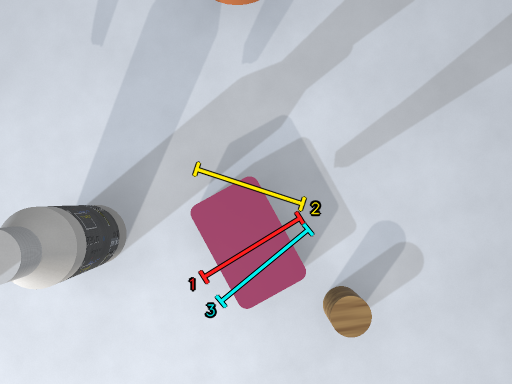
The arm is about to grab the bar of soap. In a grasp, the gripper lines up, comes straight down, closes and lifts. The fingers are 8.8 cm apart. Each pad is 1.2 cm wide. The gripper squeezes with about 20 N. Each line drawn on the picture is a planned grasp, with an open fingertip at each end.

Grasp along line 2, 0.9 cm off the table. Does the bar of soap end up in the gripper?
No.

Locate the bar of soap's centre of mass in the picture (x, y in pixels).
[248, 240]
